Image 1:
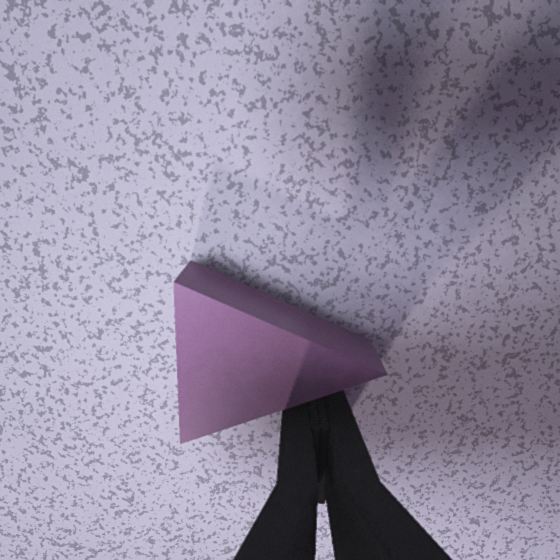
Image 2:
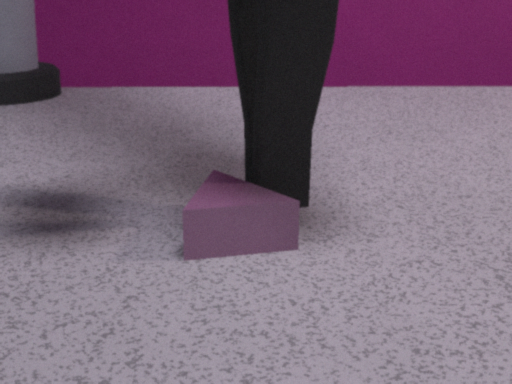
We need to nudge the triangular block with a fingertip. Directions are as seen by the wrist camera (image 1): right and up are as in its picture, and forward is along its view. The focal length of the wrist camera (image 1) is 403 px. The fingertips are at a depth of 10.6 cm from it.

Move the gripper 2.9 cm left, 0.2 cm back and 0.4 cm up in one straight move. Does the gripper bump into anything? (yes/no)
yes
